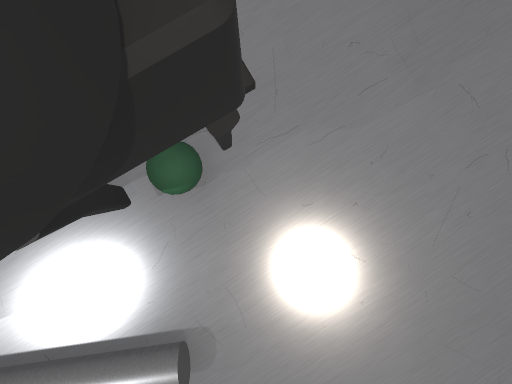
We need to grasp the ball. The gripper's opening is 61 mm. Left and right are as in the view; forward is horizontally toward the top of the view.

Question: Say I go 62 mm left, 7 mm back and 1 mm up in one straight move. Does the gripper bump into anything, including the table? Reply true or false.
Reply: true
